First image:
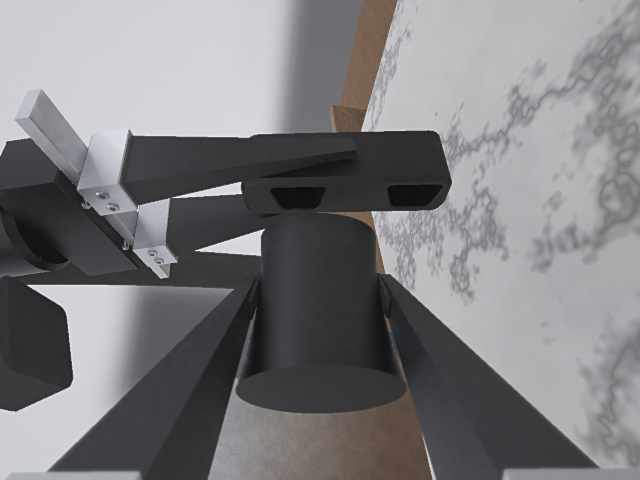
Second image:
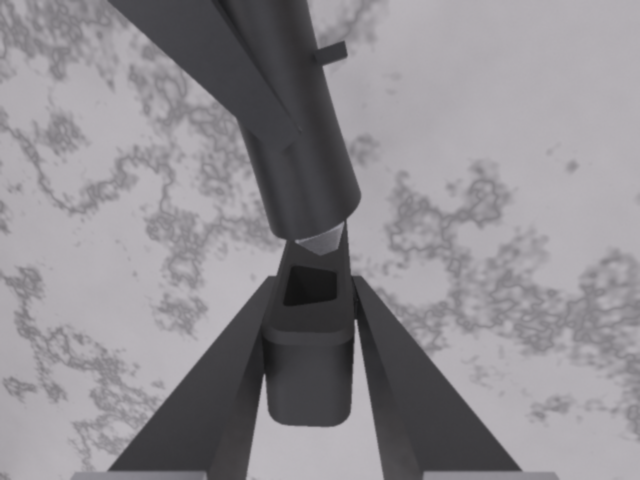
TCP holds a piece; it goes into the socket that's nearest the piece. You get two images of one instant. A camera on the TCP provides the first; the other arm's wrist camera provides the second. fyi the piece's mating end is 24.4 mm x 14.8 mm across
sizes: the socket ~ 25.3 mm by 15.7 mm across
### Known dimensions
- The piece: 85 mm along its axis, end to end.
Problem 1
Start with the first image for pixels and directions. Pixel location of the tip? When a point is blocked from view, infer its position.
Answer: (317, 219)
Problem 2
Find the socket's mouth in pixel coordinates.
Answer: (299, 199)
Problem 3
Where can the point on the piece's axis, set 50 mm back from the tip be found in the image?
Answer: (319, 301)
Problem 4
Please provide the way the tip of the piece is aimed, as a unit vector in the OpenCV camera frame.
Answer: [-0.01, -0.66, 0.75]
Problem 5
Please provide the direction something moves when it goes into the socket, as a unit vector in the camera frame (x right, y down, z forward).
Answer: [-0.01, -0.84, 0.54]
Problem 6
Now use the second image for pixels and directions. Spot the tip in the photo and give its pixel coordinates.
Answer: (328, 246)
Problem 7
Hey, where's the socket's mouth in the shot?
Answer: (311, 282)
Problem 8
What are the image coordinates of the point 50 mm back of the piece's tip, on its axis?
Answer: (278, 85)
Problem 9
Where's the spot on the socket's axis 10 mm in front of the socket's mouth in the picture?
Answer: (311, 254)
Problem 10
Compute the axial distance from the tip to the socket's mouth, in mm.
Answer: 8.4 mm
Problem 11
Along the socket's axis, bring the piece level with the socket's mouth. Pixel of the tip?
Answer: (328, 269)
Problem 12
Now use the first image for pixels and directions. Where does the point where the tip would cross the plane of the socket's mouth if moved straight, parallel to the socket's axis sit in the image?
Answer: (317, 205)
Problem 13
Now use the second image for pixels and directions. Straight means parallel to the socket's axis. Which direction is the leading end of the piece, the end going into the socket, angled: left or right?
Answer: right
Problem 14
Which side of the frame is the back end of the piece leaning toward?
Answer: Left
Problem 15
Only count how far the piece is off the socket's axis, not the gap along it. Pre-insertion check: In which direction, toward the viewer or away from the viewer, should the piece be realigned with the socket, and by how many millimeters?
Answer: Toward the viewer, 8.5 mm
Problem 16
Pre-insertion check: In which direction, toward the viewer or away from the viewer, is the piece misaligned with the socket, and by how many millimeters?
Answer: Away from the viewer, 8.5 mm
